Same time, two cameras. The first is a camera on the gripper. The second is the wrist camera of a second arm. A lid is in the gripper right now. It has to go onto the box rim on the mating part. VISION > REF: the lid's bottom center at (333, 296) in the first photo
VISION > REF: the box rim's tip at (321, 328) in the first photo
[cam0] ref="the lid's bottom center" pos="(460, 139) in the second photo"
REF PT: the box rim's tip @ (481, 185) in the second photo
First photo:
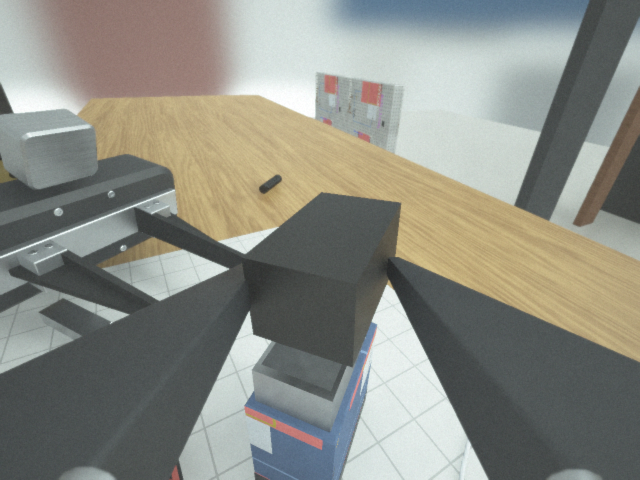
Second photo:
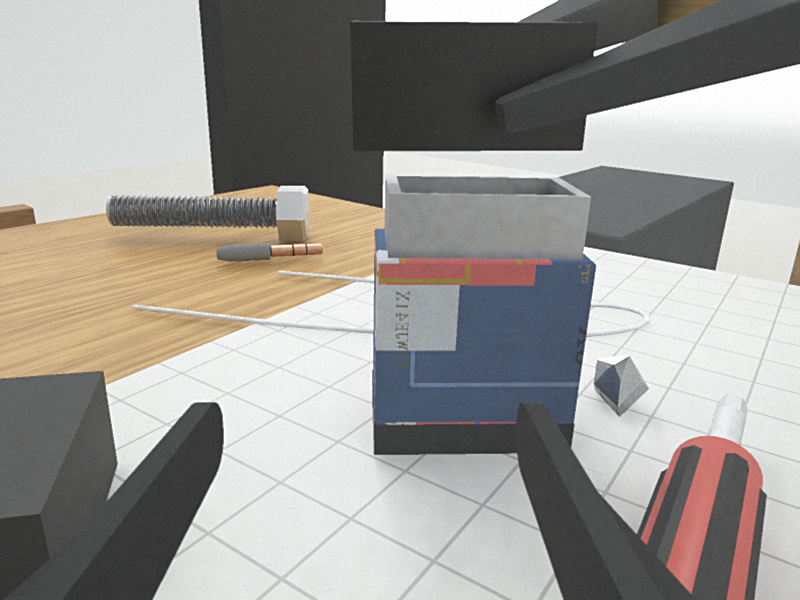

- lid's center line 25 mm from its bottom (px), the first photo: (334, 237)
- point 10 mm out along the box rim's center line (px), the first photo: (322, 308)
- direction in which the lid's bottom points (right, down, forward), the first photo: [0.02, 0.88, 0.47]
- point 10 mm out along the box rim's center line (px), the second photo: (484, 148)
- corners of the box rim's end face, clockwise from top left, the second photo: (385, 174), (558, 177), (591, 196), (389, 193)
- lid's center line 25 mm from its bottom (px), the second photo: (464, 40)
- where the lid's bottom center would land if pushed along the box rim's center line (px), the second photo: (457, 183)
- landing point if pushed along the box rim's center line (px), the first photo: (332, 319)

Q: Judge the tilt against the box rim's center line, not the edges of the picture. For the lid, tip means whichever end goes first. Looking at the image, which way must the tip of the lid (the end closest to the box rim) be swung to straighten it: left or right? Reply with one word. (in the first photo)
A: left

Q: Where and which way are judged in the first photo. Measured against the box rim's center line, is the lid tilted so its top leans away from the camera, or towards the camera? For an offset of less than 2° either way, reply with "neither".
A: away

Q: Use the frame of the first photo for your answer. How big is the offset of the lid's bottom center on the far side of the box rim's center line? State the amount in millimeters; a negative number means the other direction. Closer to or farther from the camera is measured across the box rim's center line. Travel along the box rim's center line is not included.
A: 5.2

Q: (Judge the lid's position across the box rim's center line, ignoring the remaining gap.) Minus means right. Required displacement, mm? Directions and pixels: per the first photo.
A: 4.1 mm

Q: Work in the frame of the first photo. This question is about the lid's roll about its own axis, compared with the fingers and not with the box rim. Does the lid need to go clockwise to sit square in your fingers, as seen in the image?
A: No

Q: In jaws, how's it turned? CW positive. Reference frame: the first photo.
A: +23°

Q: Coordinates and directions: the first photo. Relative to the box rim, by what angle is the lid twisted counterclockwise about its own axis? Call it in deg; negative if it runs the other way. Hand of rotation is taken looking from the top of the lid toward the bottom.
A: -1

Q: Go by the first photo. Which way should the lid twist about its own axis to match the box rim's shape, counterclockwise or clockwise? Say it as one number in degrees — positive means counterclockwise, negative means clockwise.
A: 1

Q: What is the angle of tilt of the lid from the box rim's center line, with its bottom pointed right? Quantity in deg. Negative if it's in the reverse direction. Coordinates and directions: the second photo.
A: 1
